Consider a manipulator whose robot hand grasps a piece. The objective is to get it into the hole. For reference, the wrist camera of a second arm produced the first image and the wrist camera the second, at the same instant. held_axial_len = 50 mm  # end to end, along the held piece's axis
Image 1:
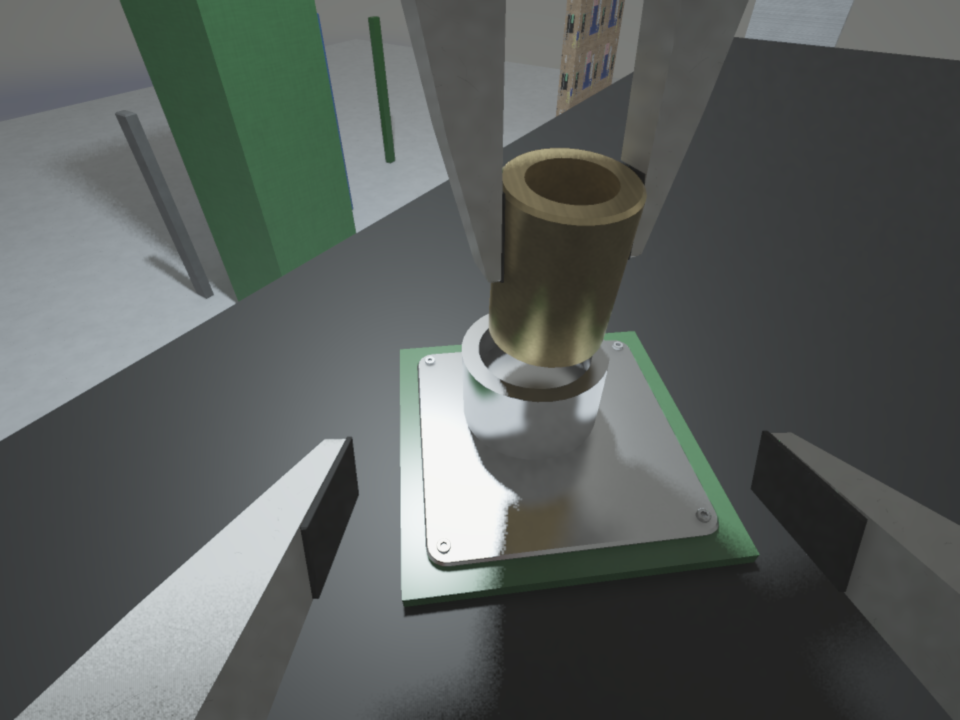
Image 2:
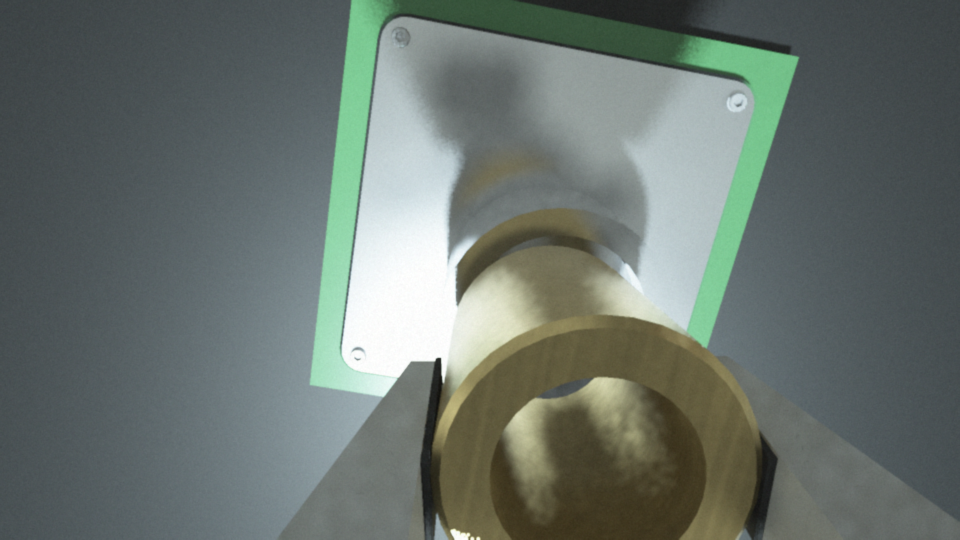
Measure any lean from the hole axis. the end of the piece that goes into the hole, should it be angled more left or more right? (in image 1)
right
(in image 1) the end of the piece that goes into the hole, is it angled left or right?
left
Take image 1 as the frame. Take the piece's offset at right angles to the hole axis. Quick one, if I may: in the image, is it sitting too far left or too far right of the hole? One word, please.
right
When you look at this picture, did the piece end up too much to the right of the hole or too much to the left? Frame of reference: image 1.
right
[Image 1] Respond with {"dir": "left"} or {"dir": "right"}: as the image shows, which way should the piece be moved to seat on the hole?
{"dir": "left"}
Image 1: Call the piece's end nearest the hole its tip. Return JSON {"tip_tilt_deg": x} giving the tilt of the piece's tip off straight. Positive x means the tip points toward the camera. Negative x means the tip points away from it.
{"tip_tilt_deg": -5}
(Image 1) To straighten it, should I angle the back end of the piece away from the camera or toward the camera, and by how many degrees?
Away from the camera, 5 degrees
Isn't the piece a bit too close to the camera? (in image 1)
No
